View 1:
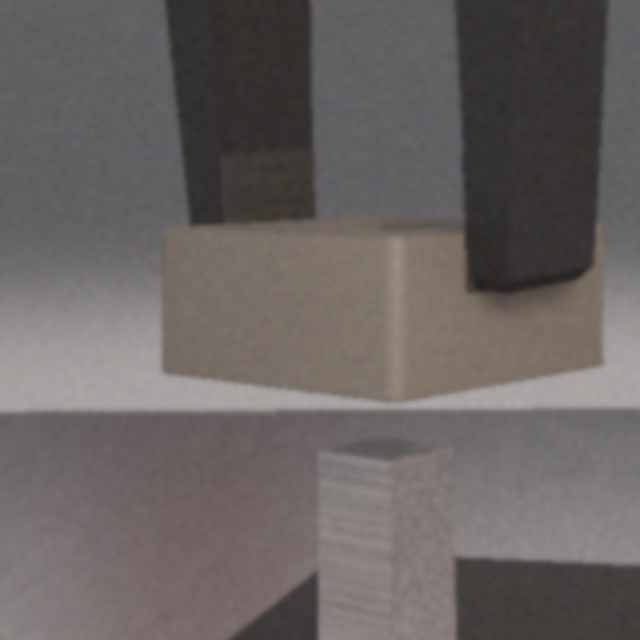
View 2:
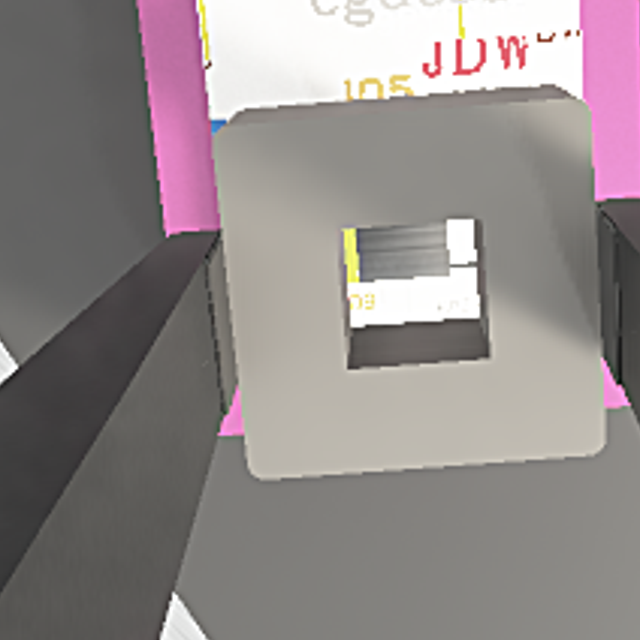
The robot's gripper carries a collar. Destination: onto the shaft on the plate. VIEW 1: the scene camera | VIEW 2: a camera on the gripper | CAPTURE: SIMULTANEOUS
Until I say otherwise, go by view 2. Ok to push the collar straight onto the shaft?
Yes. It's lined up and straight, so slide it straight on.
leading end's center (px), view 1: (385, 369)
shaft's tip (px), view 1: (386, 448)
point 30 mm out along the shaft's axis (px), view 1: (384, 206)
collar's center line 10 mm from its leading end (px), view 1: (385, 287)
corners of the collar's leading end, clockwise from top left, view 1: (154, 373), (376, 342), (609, 365), (396, 403)
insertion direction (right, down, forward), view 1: [0.01, 1.00, -0.06]
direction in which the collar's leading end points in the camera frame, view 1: [0.00, 1.00, -0.06]
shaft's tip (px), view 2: (401, 234)
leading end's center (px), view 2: (410, 259)
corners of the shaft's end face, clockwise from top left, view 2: (351, 193), (444, 186), (450, 275), (359, 282)
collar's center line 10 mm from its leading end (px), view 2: (412, 278)
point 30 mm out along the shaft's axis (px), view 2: (404, 293)
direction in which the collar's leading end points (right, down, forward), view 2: [0.00, -0.22, 0.98]
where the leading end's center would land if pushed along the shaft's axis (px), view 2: (409, 242)
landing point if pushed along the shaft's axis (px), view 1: (386, 450)
